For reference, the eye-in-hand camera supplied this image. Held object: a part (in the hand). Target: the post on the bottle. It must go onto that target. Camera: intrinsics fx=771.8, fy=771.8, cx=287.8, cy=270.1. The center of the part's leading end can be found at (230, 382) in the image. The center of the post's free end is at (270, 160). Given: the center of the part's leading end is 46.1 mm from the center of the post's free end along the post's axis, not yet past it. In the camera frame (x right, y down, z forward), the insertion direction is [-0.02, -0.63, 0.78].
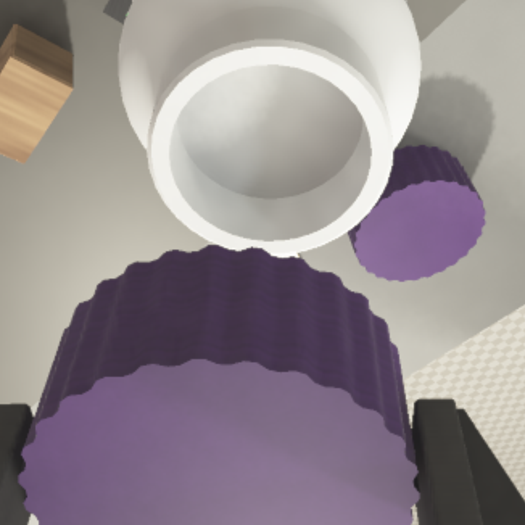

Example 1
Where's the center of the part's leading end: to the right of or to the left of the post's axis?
Left

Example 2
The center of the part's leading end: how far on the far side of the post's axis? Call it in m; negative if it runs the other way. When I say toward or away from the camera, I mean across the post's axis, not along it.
0.0120

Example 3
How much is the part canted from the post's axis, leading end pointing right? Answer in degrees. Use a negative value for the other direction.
1

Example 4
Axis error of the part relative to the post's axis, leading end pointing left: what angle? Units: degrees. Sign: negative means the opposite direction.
-1

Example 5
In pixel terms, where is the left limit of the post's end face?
(151, 156)

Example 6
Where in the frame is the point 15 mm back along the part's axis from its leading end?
(224, 461)

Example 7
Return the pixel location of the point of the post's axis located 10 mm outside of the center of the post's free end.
(270, 188)

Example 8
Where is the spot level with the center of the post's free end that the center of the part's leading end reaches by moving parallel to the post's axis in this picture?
(239, 211)

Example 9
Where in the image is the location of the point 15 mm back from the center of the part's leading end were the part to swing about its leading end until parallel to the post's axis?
(226, 462)
